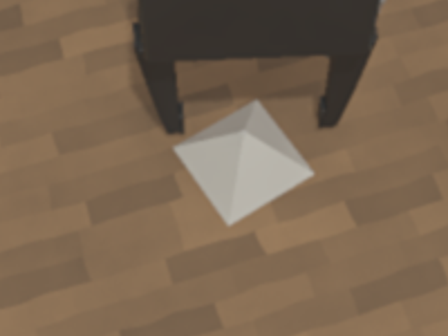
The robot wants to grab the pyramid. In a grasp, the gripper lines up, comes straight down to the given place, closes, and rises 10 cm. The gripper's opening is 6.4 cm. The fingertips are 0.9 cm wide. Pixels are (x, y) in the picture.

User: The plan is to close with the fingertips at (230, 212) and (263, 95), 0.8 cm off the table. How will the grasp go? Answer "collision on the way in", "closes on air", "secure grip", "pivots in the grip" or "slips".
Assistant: slips
